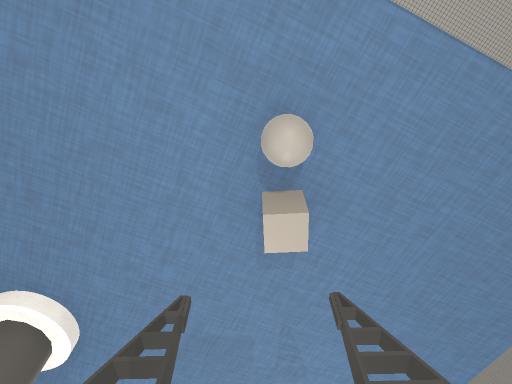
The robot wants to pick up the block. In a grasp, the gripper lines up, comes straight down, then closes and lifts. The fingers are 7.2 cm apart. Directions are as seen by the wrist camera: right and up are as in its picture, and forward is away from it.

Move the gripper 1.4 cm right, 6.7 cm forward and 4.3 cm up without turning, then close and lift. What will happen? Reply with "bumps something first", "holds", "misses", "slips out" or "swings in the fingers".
holds

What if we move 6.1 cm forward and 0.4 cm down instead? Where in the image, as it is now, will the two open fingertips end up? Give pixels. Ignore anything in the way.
(208, 276) and (309, 274)

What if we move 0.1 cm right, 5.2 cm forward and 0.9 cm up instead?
(208, 260) and (313, 257)

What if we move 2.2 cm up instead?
(190, 257) and (328, 254)

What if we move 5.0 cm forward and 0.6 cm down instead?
(206, 283) and (312, 280)
